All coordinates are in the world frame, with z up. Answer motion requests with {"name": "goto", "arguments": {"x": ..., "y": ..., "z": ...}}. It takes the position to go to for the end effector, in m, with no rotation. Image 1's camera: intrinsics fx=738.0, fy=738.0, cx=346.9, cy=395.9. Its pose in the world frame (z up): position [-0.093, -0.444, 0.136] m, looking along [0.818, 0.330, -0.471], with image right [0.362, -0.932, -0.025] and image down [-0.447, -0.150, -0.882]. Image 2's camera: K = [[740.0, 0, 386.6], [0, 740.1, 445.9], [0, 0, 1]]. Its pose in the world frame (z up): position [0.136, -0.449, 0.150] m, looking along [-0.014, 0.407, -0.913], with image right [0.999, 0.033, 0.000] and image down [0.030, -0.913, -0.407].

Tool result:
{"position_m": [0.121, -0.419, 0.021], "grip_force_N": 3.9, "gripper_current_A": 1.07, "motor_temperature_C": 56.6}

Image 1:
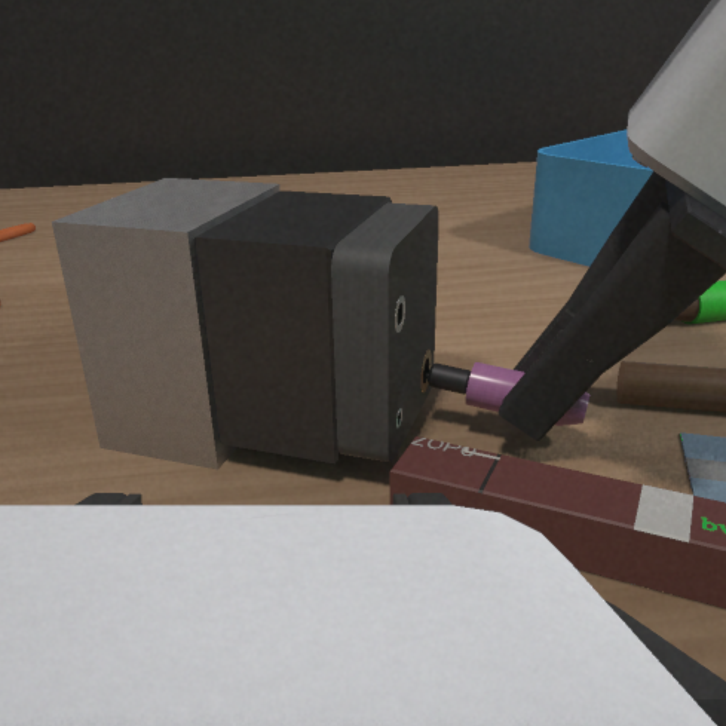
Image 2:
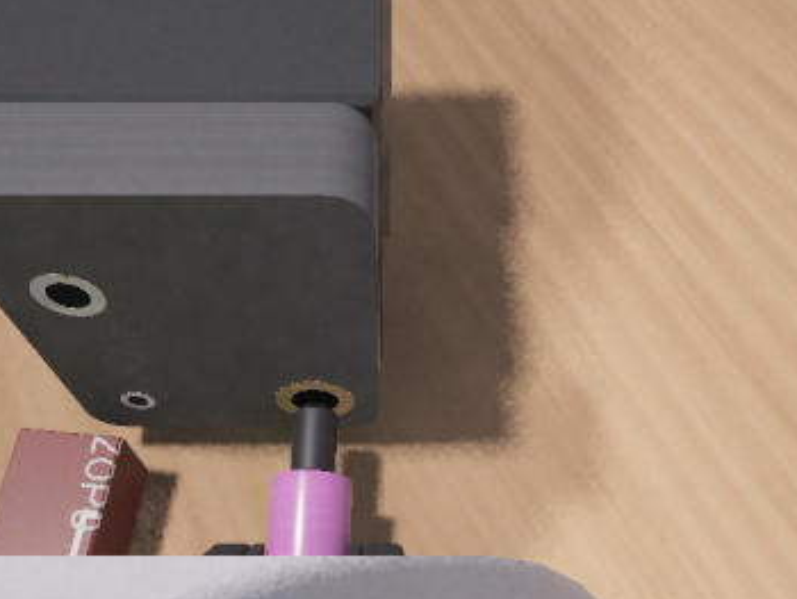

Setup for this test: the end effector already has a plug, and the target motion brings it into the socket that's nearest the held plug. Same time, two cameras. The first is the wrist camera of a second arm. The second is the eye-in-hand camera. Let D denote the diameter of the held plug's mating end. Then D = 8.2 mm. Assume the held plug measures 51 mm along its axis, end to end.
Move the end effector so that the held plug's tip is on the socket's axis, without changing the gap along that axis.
{"name": "goto", "arguments": {"x": 0.121, "y": -0.419, "z": 0.022}}
